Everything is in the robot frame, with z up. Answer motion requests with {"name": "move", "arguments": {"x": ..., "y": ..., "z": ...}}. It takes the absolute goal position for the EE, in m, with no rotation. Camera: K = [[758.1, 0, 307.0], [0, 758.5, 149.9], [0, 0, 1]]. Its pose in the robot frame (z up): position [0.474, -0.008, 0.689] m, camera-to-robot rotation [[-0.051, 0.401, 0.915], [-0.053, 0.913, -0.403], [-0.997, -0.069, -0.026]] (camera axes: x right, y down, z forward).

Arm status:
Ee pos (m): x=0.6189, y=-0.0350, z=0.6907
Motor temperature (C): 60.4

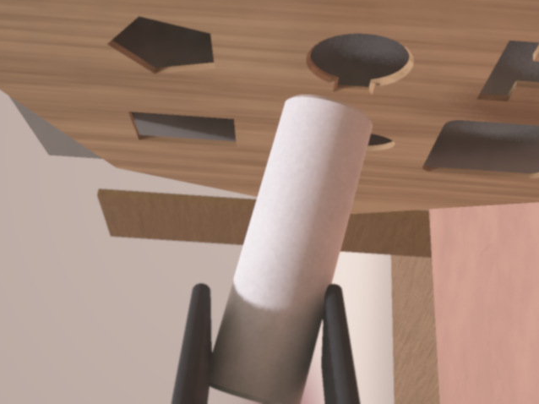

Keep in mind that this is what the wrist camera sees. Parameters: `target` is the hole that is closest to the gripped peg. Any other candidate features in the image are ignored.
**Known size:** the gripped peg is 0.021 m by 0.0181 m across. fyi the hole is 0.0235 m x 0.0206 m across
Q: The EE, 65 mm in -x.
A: {"name": "move", "arguments": {"x": 0.5539, "y": -0.0350, "z": 0.6907}}
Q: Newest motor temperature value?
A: 60.4 C
